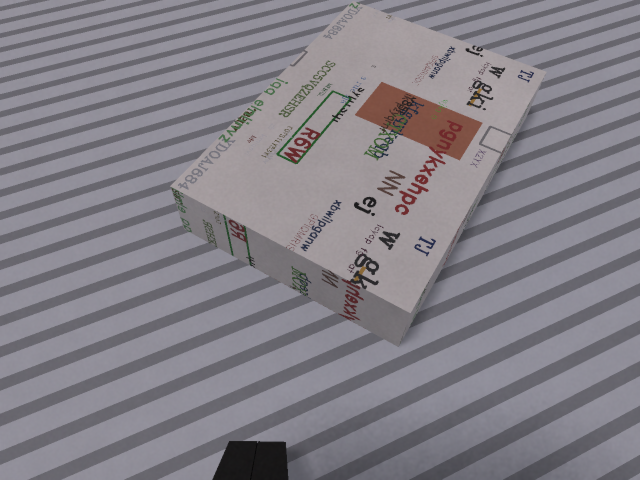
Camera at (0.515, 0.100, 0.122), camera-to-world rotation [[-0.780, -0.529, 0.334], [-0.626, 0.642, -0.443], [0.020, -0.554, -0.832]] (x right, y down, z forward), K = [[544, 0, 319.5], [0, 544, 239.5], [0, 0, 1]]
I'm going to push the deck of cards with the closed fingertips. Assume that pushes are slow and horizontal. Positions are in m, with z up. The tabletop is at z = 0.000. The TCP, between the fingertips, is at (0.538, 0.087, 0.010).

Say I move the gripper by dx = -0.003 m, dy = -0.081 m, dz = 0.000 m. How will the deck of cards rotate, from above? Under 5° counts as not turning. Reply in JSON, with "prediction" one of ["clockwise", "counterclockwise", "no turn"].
{"prediction": "counterclockwise"}

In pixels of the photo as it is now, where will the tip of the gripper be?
(477, 206)

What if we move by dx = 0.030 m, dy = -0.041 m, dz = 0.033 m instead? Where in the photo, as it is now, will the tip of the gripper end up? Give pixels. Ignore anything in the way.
(274, 144)
